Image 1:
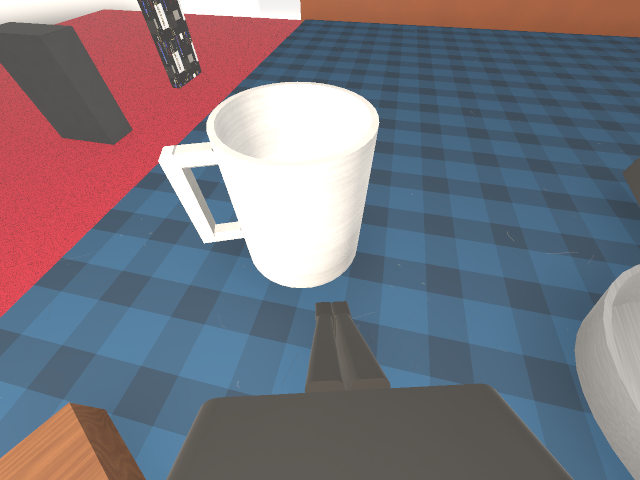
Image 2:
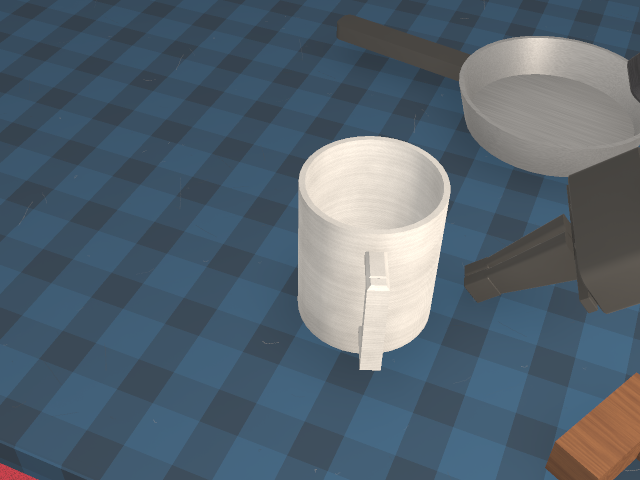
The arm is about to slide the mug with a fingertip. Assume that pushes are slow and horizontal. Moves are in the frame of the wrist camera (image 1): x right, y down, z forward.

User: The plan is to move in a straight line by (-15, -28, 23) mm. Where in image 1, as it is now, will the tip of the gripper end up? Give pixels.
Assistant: (309, 265)

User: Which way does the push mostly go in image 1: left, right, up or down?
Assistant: up

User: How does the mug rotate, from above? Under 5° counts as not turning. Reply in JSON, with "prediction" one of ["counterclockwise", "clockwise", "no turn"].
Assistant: {"prediction": "no turn"}

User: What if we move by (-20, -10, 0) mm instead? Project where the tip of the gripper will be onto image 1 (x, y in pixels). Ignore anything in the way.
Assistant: (298, 298)

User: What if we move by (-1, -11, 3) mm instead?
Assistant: (329, 295)
